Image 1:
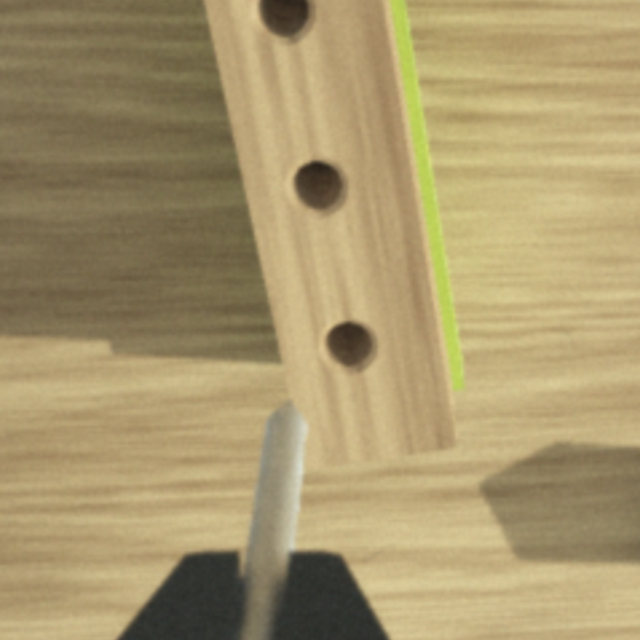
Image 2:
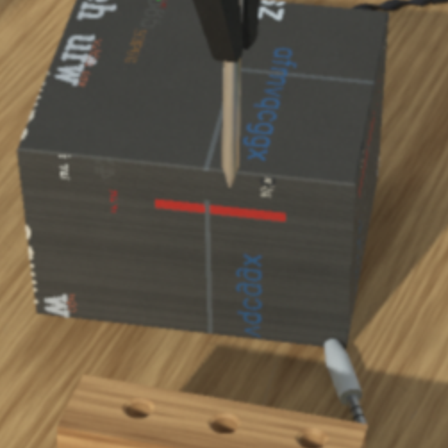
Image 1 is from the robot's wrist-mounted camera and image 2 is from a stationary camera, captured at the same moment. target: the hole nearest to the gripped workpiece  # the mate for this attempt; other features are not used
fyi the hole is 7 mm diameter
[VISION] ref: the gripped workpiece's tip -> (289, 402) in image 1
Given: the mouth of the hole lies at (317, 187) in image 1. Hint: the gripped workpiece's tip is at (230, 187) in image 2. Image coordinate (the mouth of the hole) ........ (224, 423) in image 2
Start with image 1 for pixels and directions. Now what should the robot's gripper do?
It's lined up and straight, so slide it straight in.

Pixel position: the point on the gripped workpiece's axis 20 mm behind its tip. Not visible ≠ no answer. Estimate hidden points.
(277, 492)

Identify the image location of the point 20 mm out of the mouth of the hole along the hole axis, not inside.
(311, 232)

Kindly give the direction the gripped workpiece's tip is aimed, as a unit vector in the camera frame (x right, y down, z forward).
[0.00, -0.51, 0.86]

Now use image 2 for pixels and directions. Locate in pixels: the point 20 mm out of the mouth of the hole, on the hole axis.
(226, 364)

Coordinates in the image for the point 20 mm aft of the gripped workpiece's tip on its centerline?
(231, 113)

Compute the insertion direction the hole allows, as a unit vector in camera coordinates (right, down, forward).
[-0.03, 0.77, 0.64]

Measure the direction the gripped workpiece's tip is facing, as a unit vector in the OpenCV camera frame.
[-0.02, 0.77, 0.63]

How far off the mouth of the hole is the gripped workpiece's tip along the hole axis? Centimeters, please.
7.4 cm

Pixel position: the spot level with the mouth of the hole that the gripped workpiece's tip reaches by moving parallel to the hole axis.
(222, 423)

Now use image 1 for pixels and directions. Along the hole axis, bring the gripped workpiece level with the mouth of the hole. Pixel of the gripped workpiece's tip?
(317, 190)
